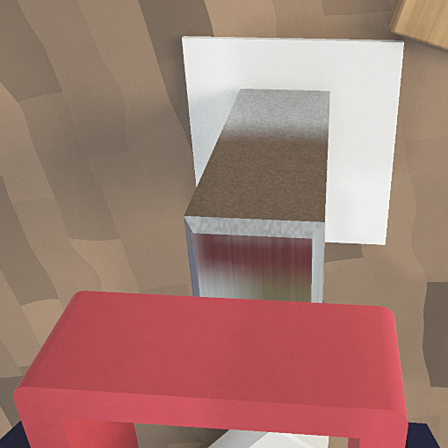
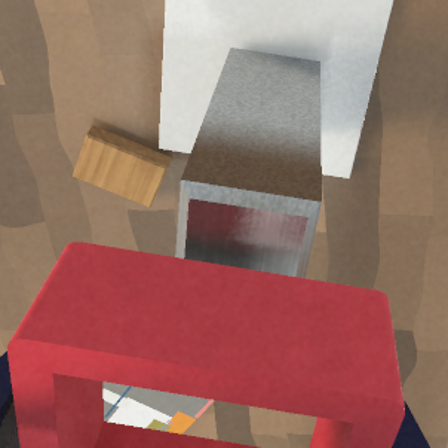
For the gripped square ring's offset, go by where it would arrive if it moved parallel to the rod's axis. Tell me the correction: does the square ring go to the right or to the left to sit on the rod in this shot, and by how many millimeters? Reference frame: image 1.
To the left, 1.1 millimeters
